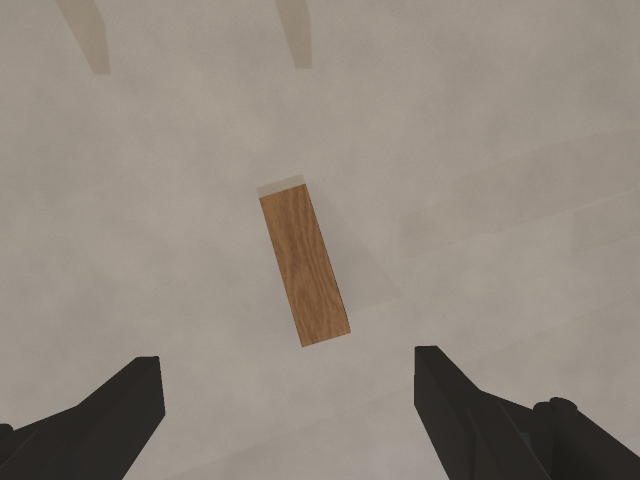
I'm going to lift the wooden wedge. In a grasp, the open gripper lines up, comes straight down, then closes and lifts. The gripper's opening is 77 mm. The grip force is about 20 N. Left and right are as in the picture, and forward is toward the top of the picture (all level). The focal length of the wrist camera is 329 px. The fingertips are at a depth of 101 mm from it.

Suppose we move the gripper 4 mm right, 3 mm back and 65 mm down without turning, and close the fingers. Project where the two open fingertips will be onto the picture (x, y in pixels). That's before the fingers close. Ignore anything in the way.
(230, 314) and (383, 308)

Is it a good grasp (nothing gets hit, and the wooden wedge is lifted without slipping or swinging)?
Yes.

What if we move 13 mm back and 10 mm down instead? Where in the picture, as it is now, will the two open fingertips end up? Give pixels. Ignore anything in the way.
(178, 404) and (403, 395)

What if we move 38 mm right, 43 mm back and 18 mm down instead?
(293, 460) and (494, 452)

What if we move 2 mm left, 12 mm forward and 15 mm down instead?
(175, 328) and (396, 320)

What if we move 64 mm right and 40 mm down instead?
(356, 329) and (535, 323)
